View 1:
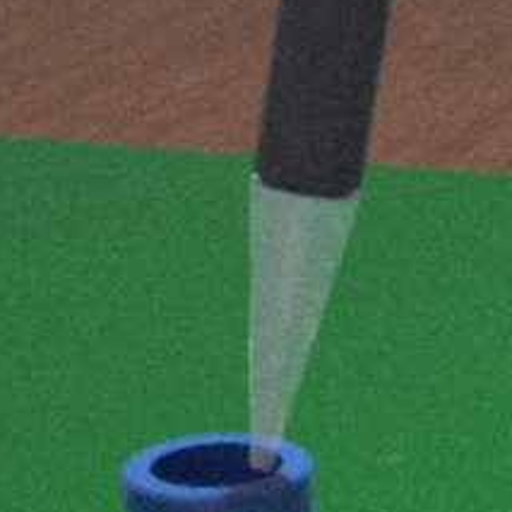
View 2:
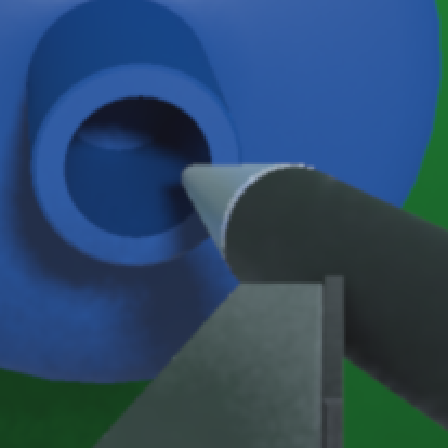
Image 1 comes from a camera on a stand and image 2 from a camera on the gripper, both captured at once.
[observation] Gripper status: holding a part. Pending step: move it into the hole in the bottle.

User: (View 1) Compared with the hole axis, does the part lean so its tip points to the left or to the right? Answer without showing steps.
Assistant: Left

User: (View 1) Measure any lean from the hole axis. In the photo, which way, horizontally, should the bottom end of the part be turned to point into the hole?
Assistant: Right

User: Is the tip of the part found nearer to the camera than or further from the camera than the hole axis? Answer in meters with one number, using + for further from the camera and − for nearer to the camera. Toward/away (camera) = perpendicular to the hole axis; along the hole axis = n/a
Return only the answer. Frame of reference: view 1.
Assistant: -0.0024

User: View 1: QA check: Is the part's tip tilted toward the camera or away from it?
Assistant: The tip is tilted 4° toward the camera.

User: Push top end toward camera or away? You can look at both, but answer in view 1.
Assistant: toward

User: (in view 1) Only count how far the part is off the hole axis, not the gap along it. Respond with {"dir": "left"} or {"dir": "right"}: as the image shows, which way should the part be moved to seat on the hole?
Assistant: {"dir": "left"}

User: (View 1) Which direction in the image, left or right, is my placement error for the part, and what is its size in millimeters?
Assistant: Right, 4.2 mm
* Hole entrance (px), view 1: (216, 464)
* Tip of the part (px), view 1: (260, 466)
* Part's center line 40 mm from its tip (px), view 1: (327, 54)
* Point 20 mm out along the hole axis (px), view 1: (205, 263)
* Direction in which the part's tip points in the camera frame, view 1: [-0.18, 0.97, 0.17]
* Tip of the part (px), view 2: (193, 177)
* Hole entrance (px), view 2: (138, 167)
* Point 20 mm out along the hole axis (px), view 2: (155, 241)
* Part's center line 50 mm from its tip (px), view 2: (394, 294)
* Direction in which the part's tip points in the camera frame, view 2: [-0.33, -0.08, 0.94]
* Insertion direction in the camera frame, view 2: [-0.16, -0.22, 0.96]
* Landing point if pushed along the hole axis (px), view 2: (192, 176)
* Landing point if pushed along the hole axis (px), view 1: (260, 470)
